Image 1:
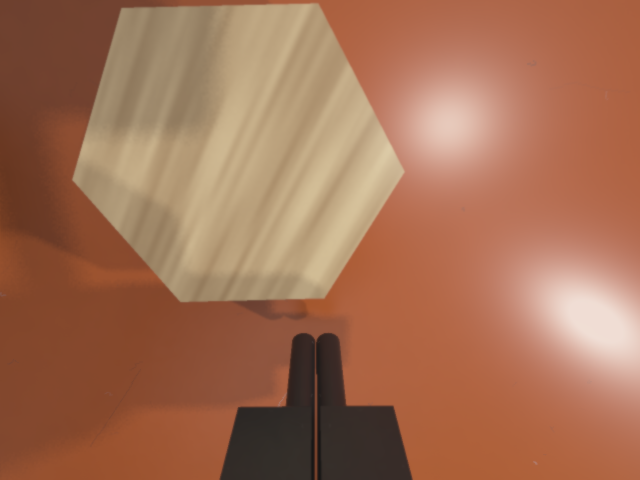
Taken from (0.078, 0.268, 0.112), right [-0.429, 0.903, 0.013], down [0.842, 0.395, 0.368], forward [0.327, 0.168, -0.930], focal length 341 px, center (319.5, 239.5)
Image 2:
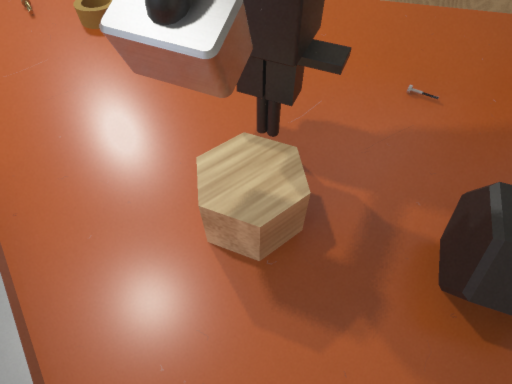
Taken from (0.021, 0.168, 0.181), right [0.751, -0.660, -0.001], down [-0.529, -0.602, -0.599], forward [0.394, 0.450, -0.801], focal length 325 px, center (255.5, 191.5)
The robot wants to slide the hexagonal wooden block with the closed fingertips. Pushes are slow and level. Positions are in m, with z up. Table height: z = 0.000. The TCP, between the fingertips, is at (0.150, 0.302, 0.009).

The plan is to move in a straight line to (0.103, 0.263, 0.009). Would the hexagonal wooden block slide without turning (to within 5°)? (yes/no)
yes

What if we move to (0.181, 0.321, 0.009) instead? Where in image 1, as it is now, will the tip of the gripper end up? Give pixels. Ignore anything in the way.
(324, 414)

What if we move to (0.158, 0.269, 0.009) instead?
(224, 326)
